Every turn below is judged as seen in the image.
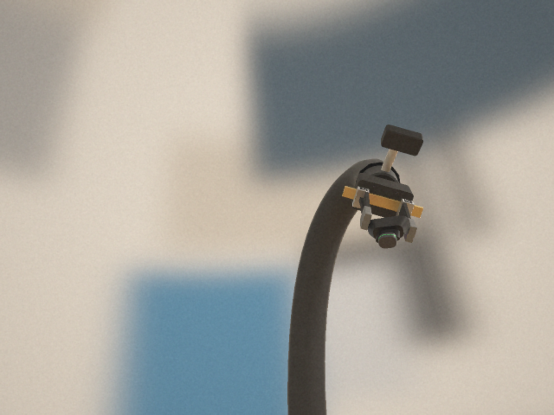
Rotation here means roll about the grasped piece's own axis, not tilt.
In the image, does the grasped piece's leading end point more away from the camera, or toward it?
toward
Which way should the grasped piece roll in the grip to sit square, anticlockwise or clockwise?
clockwise
